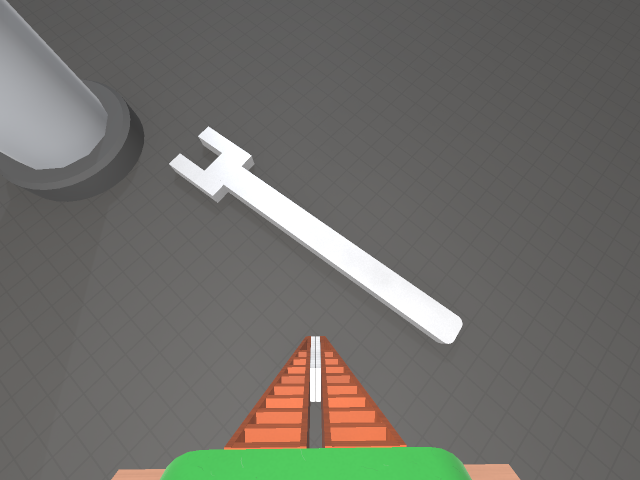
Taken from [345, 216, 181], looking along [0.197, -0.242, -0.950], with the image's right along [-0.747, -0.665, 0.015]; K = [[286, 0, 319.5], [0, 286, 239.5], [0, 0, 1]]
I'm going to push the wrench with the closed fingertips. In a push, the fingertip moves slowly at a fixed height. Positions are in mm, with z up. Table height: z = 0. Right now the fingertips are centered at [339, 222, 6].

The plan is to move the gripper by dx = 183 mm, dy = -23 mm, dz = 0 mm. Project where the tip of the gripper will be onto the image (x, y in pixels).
[146, 142]

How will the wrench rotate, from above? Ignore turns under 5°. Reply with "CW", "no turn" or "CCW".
no turn

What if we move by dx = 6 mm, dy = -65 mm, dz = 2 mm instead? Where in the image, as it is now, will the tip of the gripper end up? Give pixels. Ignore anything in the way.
[378, 259]

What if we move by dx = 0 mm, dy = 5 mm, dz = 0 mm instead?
[309, 357]
